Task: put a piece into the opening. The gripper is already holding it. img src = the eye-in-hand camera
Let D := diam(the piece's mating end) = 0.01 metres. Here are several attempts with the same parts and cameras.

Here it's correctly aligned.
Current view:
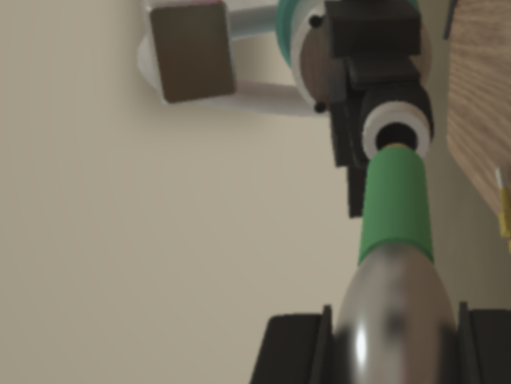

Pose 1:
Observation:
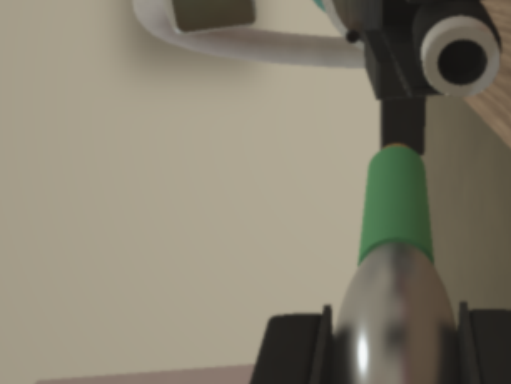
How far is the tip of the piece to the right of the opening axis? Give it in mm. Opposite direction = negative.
-19

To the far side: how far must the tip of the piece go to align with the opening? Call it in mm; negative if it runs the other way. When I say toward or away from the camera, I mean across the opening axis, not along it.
-24

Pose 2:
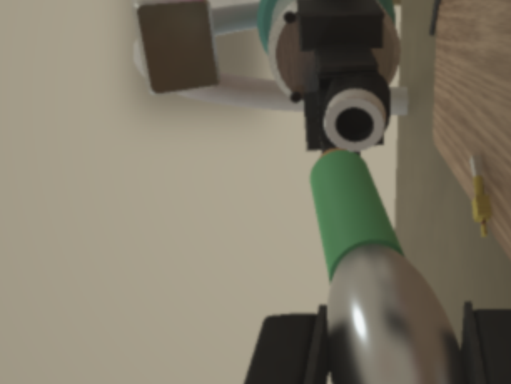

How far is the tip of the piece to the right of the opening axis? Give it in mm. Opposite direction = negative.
-3

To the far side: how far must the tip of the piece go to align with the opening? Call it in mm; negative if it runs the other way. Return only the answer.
2
